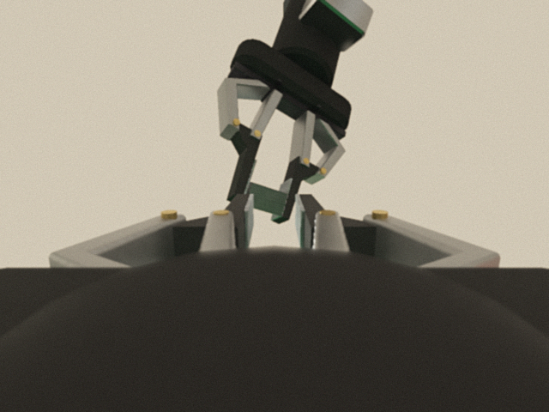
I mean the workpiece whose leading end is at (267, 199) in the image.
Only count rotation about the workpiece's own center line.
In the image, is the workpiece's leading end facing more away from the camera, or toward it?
Toward
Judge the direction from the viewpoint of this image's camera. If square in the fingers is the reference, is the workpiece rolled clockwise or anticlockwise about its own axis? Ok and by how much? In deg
8 degrees anticlockwise
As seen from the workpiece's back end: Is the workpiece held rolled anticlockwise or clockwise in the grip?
Clockwise
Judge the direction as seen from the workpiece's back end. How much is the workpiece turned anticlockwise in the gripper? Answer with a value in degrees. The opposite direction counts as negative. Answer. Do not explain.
-8
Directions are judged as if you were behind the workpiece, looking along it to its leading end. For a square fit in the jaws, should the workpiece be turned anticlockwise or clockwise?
Anticlockwise
